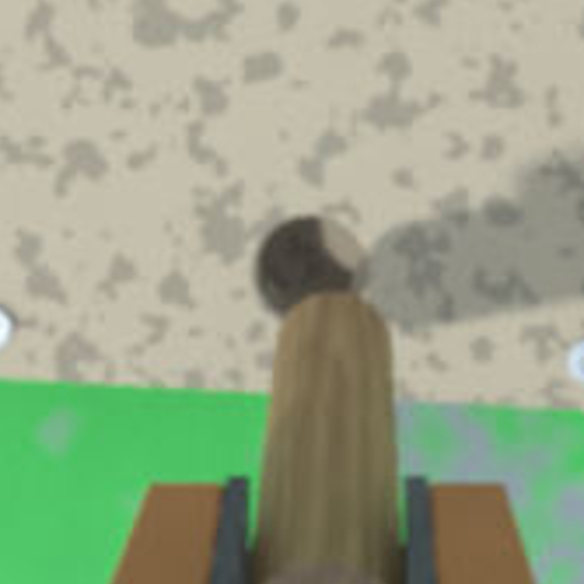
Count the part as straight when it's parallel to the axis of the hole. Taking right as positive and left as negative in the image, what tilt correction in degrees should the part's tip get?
-2.3°

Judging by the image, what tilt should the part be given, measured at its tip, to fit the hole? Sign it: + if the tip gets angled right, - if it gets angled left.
-2.3°

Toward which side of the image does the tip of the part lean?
Right

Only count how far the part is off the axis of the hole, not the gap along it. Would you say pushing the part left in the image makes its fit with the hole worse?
No

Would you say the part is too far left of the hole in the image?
No

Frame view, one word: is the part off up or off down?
down

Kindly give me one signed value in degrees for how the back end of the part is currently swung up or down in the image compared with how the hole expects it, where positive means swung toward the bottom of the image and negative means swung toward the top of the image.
+6.9°

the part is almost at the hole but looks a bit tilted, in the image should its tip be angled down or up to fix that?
its tip should be angled down.
